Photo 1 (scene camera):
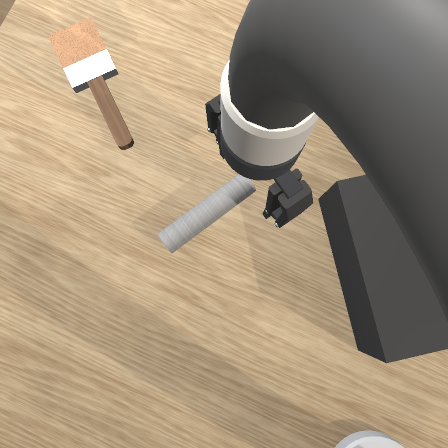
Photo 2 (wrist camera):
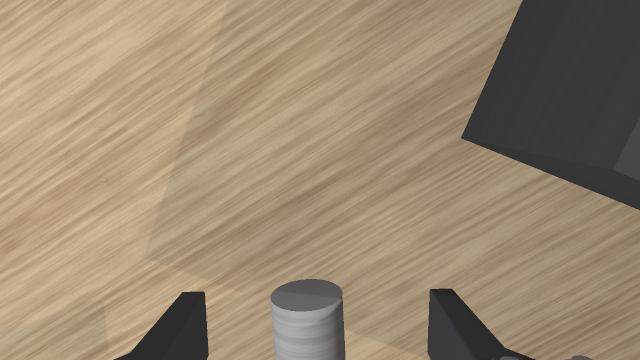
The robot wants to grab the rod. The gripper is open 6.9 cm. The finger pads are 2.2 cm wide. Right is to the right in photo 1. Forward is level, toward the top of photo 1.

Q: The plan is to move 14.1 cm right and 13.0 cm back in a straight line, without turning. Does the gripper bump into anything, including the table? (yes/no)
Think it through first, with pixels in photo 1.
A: Path of the gripper's tip: [251, 180] to [396, 309]
Height above the table: 3.1 cm to 3.1 cm
After 6.4 cm, a finger hits the box at [356, 257].
Answer: yes
